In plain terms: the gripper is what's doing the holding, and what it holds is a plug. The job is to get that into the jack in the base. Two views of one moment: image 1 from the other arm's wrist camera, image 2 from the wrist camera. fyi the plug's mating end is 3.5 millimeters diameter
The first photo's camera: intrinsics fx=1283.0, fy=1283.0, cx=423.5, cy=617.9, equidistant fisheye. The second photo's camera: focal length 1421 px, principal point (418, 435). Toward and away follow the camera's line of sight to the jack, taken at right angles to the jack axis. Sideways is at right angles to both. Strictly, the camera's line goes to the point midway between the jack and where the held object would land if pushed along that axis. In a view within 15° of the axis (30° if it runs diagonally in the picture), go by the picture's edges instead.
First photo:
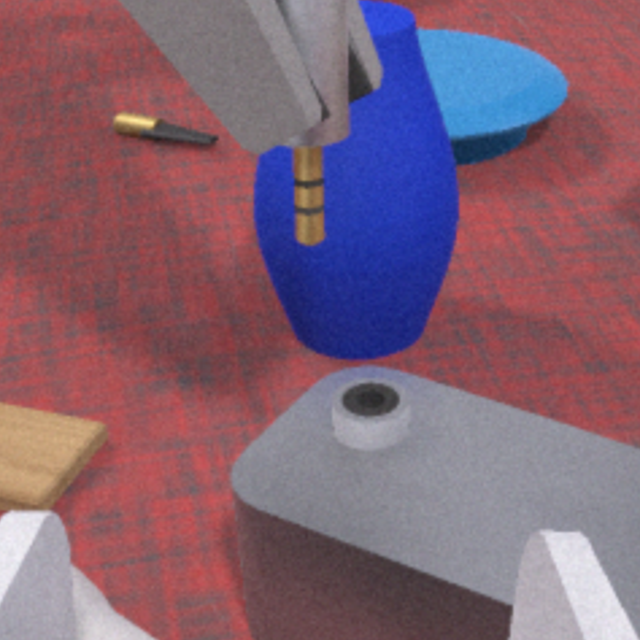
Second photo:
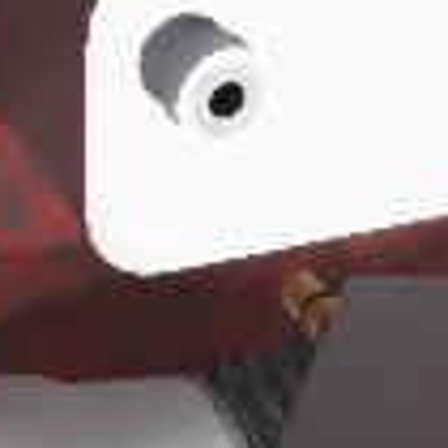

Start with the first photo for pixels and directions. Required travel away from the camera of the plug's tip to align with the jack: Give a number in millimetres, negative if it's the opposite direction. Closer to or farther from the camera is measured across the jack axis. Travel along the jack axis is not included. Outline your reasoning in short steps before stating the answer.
The first photo: tip at (310, 241), jack at (370, 399)
The second photo: tip at (295, 285), jack at (227, 100)
Let g be the gap along the axis, d the offset away from the first photo's camera, and s the offset to the right in the first photo
s ≈ -7.0 mm
In the first photo it looks 19.7 mm out along the axis: 0.81 g + 0.58 d + 0.01 s = 19.7
In the second photo it looks 14.8 mm out along the axis: 0.62 g - 0.77 d + 0.15 s = 14.8
Solving: g = 24.8 mm, d = -0.6 mm
Answer: 0.6
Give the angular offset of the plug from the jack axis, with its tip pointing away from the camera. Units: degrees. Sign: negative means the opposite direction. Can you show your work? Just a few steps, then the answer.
Tip at (310, 241)
20 mm back along its center line: (305, 85)
If it were straight, that would be at (304, 91)
The difference has a component of 6.1 px away from the camera
At about 3.13 px/mm, that's 6.1 / 3.13 = 1.9 mm
Its back end leans asin(1.9 / 20) = 5° that way, so its tip points towards the camera
Answer: -5
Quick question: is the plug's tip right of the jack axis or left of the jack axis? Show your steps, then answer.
Tip at (310, 241), jack at (370, 399)
Gap along the axis ≈ 24.7 mm
Pushed straight in, it lands at (318, 403)
Its miss has a component of 52.3 px left
Scale that way ≈ 7.49 px/mm
Offset = 52.3 / 7.49 = 7.0 mm
Answer: Left
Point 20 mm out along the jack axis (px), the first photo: (368, 270)
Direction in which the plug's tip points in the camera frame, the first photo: [-0.01, 0.77, 0.64]
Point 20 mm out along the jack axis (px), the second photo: (329, 205)
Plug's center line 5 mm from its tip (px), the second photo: (321, 314)
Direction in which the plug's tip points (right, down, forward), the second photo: [-0.51, -0.54, 0.67]
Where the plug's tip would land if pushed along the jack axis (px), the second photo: (171, 147)
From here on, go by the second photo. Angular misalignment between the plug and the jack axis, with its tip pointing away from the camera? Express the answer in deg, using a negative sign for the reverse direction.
5
